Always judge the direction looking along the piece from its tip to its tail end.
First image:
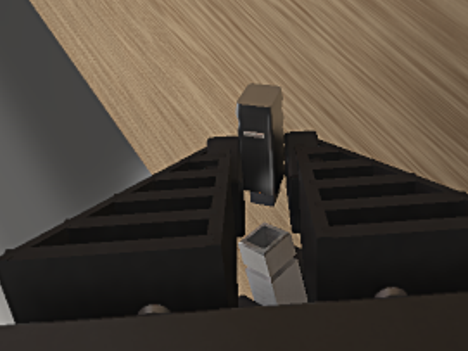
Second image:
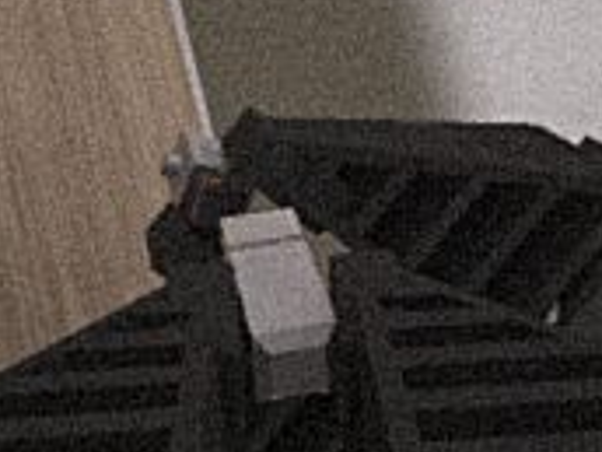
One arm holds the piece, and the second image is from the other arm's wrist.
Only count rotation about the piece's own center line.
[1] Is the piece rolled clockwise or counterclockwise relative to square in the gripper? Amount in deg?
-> 19 deg counterclockwise

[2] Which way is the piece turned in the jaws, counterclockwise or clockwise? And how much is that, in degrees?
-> 19 deg counterclockwise
